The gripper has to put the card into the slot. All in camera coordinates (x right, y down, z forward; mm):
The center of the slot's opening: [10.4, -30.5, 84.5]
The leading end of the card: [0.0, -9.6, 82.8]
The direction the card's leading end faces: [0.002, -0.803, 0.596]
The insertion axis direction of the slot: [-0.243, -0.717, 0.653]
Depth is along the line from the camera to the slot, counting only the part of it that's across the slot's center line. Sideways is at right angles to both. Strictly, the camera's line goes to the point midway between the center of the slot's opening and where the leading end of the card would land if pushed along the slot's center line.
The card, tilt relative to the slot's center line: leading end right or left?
Right

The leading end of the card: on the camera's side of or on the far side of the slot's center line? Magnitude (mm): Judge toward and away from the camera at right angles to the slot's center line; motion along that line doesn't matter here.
Far side, 5.7 mm

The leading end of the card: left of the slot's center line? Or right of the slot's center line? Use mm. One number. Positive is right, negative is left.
-18.1
